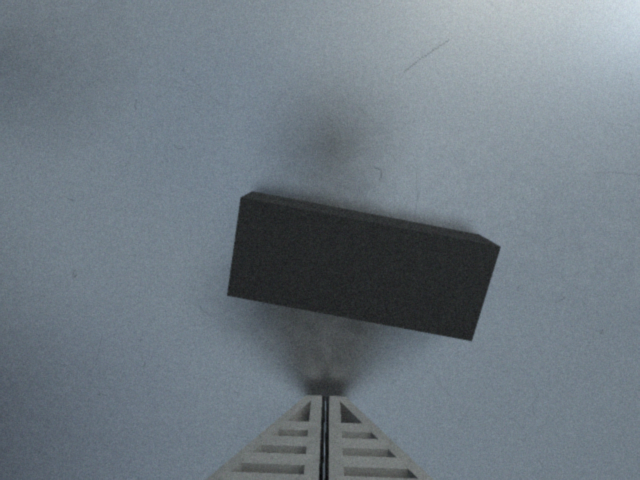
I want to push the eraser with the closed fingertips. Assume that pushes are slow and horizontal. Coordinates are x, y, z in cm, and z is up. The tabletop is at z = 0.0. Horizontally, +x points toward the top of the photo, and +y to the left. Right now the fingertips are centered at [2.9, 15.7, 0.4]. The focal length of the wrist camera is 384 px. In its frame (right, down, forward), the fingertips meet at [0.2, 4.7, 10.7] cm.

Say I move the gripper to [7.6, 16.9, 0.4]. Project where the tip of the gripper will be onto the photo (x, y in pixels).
[278, 243]

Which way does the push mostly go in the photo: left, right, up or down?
up

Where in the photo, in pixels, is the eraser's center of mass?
[358, 263]

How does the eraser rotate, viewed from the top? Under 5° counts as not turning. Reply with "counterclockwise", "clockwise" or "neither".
clockwise
